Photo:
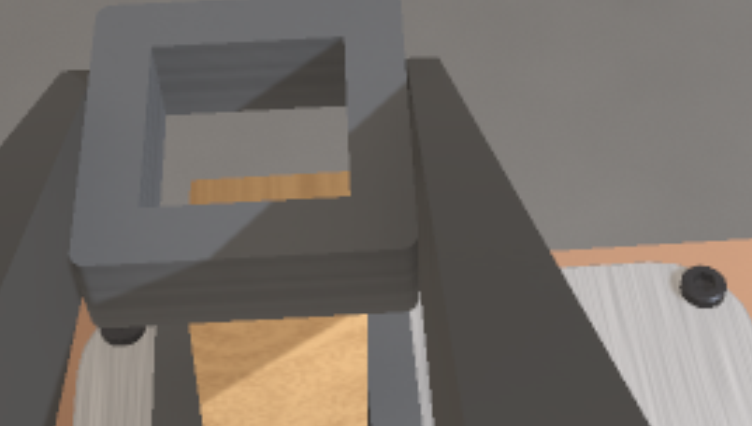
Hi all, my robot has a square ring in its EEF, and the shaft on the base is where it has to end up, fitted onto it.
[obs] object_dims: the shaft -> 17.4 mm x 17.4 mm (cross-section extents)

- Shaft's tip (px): (275, 240)
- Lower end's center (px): (256, 185)
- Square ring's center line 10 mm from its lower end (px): (247, 124)
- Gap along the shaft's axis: 7.4 mm
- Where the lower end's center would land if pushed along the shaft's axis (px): (260, 233)
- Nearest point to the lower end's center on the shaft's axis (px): (271, 192)

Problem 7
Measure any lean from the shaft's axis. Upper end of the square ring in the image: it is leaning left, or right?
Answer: left

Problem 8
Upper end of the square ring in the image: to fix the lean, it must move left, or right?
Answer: right

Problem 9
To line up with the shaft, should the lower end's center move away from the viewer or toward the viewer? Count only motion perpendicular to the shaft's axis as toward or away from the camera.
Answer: Toward

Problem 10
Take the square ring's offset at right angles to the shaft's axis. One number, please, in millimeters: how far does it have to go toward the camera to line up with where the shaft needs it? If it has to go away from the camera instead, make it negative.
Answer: +1.0 mm

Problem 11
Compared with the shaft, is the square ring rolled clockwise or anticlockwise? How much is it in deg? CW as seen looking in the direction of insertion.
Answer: Clockwise, 2°

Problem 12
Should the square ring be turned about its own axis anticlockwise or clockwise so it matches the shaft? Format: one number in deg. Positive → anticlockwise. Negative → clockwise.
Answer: +2

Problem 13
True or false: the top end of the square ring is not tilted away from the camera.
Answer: True

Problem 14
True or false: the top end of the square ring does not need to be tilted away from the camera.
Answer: False

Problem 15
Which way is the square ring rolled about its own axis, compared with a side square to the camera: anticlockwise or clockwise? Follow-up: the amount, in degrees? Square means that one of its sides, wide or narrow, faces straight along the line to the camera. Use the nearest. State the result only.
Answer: Clockwise, 8°
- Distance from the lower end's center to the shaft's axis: 1.8 mm
